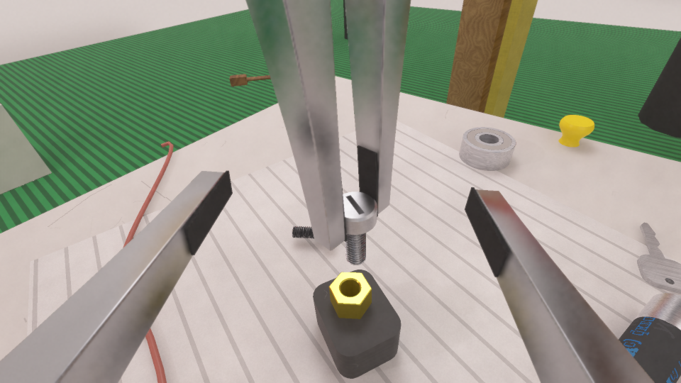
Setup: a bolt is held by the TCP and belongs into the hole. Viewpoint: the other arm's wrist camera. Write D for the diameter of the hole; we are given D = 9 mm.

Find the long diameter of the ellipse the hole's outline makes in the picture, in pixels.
20
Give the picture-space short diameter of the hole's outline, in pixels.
17
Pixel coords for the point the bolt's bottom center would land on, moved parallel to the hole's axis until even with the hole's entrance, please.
[356, 294]
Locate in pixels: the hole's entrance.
[350, 287]
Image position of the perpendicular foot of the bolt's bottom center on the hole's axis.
[348, 250]
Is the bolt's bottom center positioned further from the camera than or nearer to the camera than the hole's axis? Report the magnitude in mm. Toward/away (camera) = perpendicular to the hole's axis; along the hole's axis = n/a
4 mm nearer
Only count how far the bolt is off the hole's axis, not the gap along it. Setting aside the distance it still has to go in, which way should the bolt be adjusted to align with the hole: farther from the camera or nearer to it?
Farther
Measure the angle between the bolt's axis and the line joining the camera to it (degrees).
39
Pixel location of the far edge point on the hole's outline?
[350, 278]
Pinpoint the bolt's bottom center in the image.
[356, 257]
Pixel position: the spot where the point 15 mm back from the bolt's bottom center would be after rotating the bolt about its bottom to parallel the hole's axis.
[355, 230]
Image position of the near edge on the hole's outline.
[350, 296]
